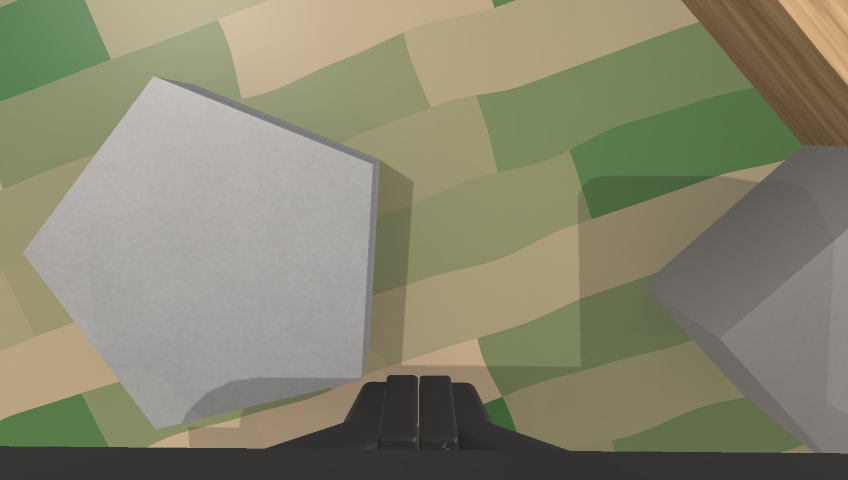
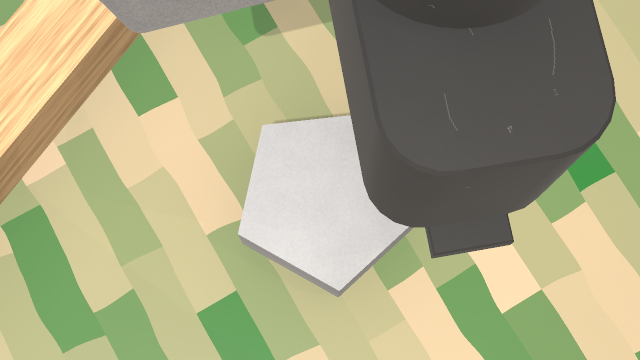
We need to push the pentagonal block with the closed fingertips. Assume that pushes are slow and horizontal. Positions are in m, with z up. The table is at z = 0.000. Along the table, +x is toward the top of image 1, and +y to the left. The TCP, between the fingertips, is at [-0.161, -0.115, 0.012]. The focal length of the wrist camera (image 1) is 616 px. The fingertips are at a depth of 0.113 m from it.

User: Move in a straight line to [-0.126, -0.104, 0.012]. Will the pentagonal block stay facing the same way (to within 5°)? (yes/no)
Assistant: no
